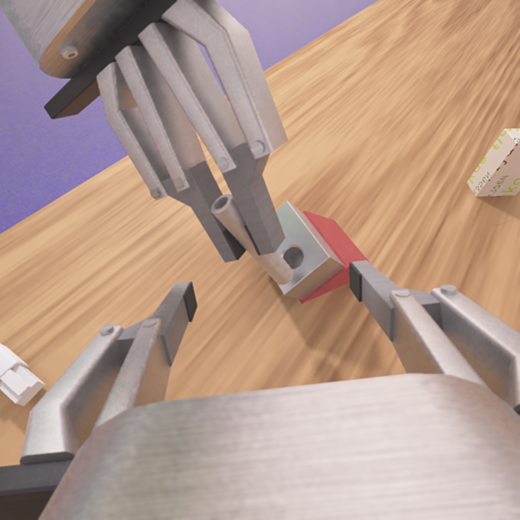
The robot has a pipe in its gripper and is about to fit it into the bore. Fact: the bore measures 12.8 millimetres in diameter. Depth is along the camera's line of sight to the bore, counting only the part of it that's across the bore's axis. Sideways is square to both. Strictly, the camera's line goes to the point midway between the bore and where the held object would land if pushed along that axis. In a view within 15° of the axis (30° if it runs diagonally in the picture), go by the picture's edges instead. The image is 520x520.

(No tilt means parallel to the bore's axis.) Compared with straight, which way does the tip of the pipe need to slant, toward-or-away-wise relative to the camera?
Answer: Away from the camera
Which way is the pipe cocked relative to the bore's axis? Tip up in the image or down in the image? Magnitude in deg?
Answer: 19° down
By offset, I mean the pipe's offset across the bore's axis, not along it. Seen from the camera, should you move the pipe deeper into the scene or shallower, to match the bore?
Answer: Deeper
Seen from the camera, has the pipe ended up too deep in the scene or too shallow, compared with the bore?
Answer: Too shallow
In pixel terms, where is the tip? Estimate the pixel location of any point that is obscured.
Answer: (284, 276)
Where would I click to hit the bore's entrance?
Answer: (291, 257)
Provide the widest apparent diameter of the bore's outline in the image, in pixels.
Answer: 23
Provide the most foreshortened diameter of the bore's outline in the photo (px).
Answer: 20
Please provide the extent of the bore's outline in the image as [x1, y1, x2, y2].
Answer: [281, 246, 302, 269]
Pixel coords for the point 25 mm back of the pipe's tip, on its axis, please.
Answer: (259, 247)
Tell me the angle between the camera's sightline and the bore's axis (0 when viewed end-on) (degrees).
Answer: 32
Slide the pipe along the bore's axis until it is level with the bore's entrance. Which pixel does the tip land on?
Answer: (292, 279)
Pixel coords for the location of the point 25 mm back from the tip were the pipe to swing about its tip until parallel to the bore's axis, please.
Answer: (256, 265)
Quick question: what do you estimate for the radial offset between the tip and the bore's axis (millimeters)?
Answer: 12.1
